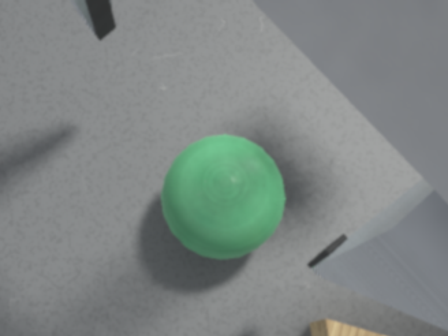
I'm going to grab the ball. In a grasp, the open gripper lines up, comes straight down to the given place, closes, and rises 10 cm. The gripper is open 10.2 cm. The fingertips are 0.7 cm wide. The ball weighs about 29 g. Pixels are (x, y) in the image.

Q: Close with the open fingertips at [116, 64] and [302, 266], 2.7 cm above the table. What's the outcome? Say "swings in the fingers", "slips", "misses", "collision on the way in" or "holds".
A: holds
